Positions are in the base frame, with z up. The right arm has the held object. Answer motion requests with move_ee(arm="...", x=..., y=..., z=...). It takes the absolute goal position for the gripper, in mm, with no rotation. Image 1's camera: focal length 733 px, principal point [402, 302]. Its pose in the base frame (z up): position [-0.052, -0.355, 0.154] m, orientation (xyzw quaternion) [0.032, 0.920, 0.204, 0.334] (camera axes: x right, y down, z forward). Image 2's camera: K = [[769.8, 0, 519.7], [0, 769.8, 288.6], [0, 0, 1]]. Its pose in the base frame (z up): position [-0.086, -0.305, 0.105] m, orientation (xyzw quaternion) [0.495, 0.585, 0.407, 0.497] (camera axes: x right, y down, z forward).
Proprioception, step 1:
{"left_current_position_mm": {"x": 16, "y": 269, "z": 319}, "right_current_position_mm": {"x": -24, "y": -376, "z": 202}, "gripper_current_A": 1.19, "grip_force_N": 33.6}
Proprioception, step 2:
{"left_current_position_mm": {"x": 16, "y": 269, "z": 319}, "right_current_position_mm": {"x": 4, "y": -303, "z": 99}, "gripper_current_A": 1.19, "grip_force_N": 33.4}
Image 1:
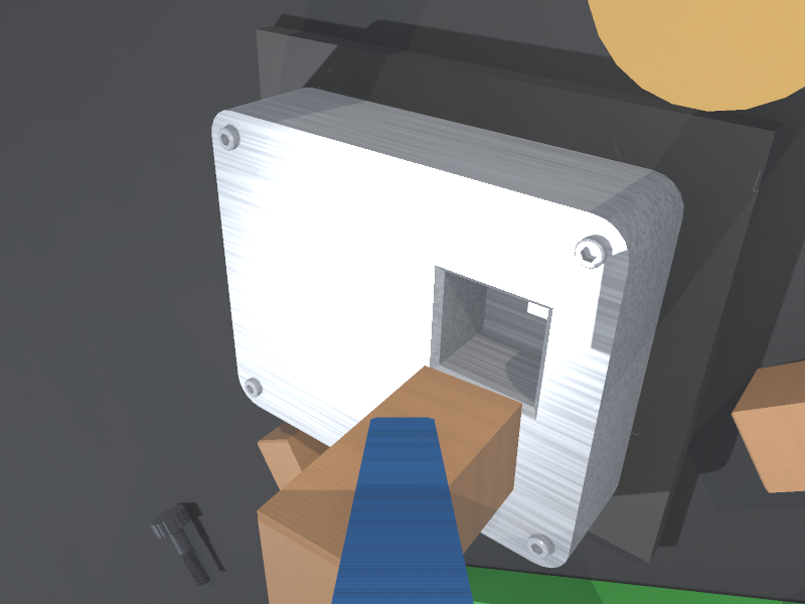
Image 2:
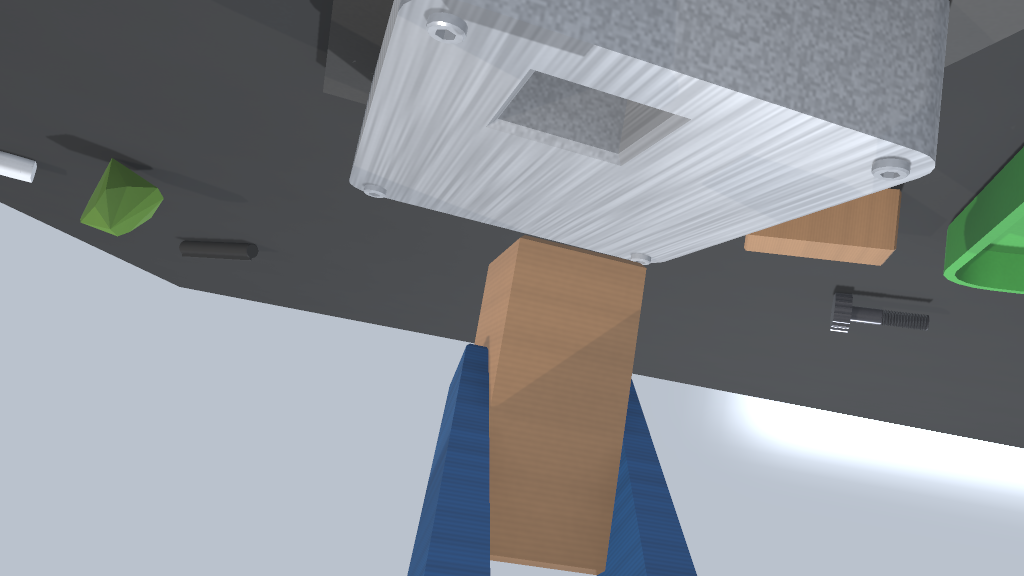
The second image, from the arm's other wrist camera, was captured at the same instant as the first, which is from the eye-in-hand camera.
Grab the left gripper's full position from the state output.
{"x": 16, "y": 269, "z": 319}
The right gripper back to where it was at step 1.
move_ee(arm="right", x=-24, y=-376, z=202)
